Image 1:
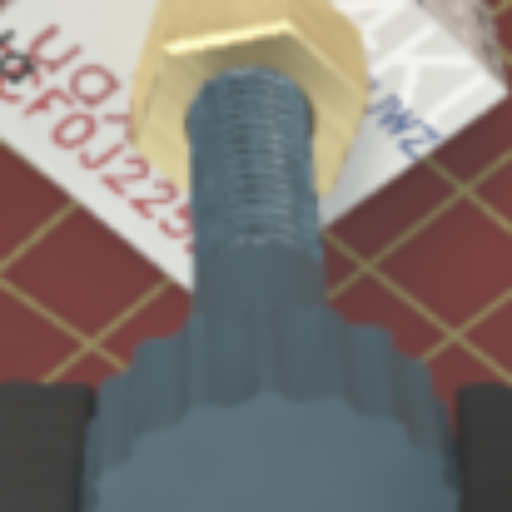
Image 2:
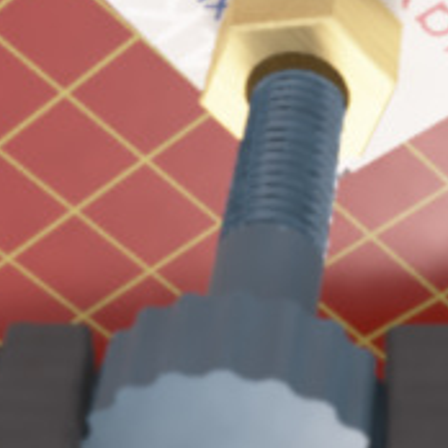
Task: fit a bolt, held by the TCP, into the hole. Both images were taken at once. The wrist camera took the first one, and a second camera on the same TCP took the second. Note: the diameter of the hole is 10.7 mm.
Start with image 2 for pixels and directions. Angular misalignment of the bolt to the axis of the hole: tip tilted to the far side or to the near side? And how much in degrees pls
near side, 0.2°
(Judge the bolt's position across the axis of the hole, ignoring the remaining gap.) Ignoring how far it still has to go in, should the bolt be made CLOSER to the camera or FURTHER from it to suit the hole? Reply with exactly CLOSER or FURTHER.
CLOSER
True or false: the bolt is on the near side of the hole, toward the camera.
False
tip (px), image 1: (248, 114)
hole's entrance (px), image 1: (250, 125)
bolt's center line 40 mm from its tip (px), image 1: (269, 461)
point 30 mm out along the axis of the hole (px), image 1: (260, 371)
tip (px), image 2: (298, 106)
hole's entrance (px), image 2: (297, 95)
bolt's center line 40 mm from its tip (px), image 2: (241, 412)
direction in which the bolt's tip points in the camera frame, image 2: [0.11, -0.62, 0.78]
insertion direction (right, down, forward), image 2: [0.10, -0.61, 0.78]
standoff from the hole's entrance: 0.2 mm
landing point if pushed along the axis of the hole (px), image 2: (298, 105)
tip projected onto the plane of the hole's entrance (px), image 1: (248, 112)
